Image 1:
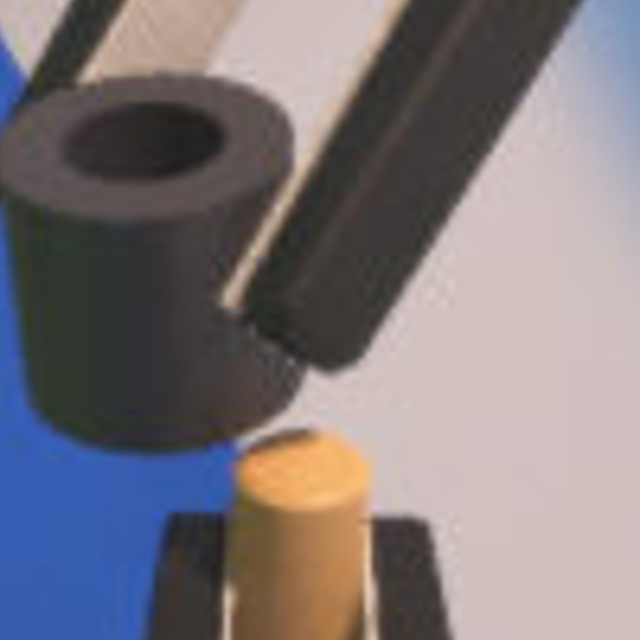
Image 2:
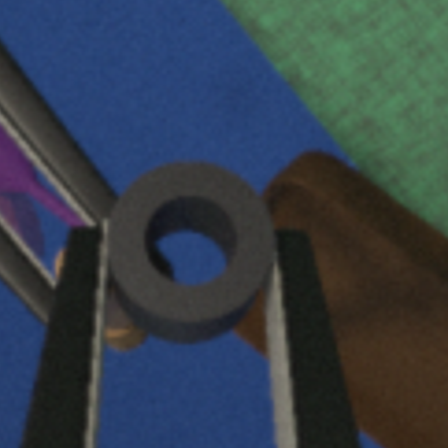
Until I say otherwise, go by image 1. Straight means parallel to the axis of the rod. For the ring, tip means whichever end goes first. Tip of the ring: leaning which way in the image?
Right
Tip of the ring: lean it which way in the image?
Left
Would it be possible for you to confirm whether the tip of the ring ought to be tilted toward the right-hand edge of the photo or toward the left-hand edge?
It ought to be tilted toward the left-hand edge.
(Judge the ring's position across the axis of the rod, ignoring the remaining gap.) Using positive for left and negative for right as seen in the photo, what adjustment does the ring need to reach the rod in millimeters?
-10 mm
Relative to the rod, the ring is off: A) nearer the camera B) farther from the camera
B
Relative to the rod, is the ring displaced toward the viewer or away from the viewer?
Away from the viewer
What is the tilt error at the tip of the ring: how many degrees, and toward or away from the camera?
3° away from the camera
